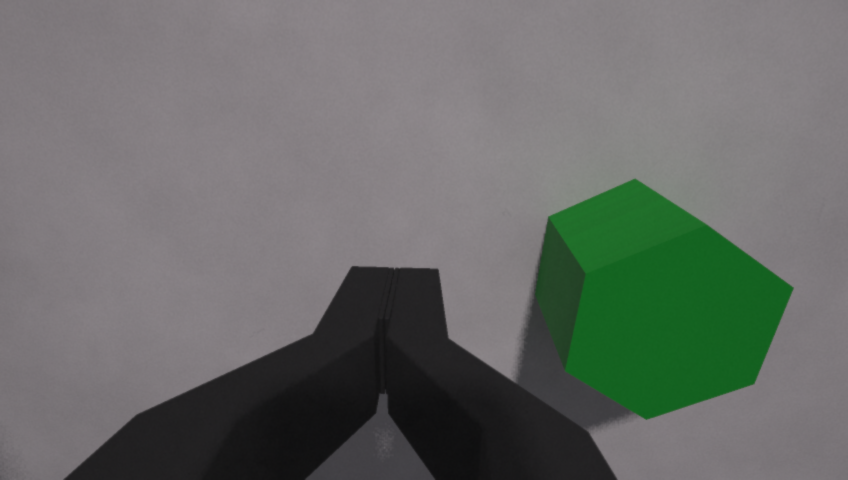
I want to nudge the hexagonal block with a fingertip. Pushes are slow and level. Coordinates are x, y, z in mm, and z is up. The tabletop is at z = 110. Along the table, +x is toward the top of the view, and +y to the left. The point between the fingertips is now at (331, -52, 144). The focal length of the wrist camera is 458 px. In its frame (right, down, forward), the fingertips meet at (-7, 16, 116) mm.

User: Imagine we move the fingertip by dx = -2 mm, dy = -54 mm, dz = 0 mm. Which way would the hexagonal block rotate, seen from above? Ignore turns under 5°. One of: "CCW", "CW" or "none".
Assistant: none

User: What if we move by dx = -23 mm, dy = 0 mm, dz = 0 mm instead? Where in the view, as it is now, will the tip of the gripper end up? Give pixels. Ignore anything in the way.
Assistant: (397, 375)

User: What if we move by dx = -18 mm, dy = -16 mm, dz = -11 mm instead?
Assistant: (453, 338)

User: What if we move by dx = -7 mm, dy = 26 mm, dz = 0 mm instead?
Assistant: (295, 322)

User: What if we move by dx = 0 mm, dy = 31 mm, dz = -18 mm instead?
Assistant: (293, 269)
